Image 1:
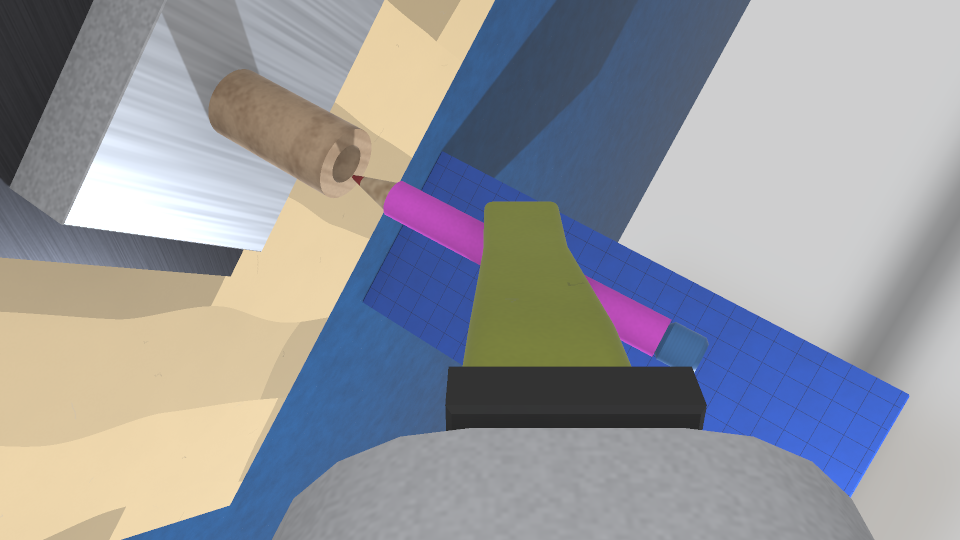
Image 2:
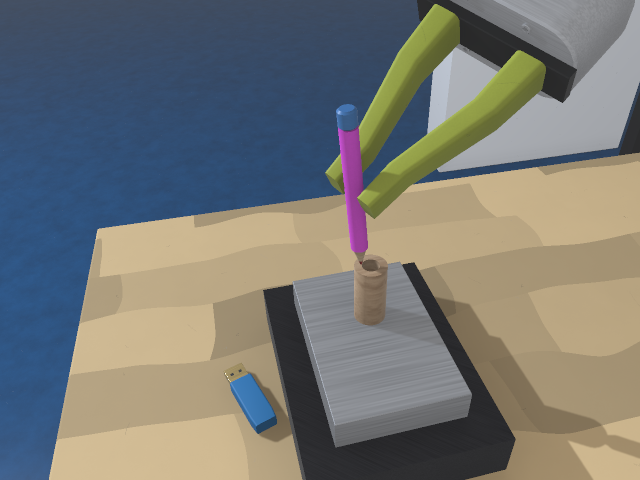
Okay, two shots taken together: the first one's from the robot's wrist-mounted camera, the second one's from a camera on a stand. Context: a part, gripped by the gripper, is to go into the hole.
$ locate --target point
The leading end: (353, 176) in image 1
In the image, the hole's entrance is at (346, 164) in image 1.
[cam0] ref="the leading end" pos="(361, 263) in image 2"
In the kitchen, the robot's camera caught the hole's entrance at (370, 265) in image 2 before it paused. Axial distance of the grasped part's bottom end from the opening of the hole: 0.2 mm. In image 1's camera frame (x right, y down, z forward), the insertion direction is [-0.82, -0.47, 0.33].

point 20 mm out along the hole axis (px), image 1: (413, 201)
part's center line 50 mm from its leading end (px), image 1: (533, 270)
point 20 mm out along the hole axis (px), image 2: (371, 235)
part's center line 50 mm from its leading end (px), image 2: (353, 186)
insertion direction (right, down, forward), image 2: [0.04, 0.79, 0.62]
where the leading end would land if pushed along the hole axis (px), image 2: (361, 264)
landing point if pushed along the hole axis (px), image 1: (352, 176)

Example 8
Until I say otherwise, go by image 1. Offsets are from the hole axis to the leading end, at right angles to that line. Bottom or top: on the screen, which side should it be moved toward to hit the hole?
top

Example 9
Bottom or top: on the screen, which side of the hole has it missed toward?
bottom

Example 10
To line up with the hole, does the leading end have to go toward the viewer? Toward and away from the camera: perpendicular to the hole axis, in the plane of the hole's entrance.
yes

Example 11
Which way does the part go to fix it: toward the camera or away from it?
Toward the camera, 4.9 mm.

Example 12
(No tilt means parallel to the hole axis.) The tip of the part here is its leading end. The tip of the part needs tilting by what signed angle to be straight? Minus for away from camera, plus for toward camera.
-5°

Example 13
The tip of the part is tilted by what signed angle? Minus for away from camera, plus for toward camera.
+5°

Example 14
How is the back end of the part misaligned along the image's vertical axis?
Tilted up

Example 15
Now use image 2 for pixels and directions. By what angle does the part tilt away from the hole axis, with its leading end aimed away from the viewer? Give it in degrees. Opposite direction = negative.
3

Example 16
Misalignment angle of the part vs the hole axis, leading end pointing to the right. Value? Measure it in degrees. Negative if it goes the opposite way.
4

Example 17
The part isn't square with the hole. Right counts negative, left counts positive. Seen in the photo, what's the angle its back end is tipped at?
4°
